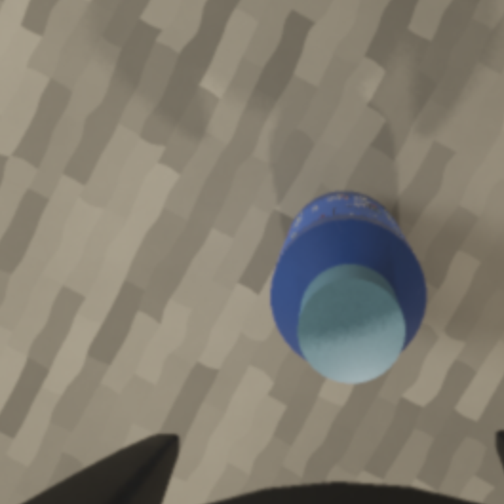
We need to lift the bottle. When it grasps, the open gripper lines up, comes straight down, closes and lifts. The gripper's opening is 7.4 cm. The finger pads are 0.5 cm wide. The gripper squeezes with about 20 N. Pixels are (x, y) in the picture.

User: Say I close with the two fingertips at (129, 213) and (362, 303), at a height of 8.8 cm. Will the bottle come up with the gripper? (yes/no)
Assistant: no
